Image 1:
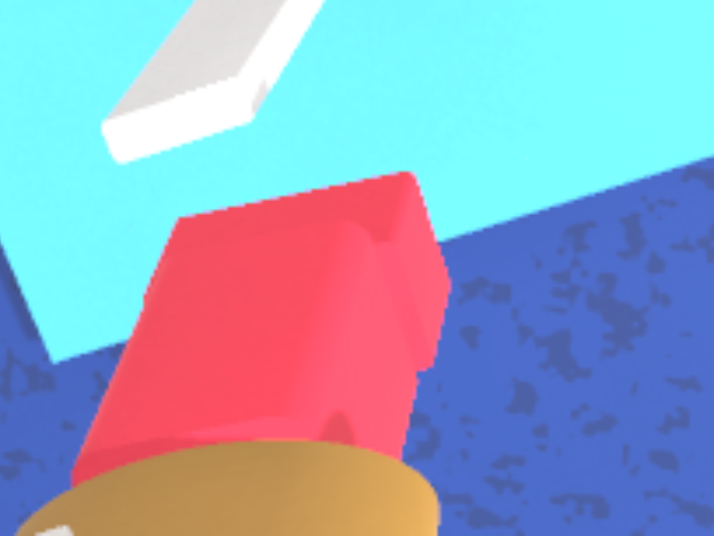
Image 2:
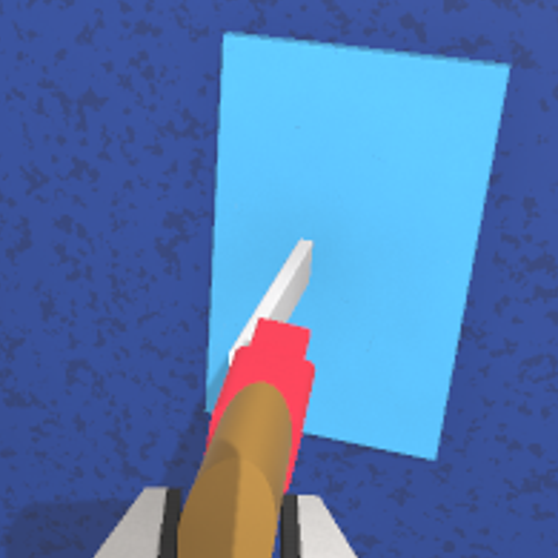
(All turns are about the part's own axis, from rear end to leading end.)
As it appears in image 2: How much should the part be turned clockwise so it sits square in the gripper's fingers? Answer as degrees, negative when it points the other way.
-7
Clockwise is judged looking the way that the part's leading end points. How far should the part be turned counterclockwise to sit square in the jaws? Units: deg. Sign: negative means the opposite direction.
+7
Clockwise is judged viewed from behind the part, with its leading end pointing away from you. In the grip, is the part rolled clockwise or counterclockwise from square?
Clockwise
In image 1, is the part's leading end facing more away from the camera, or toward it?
Away
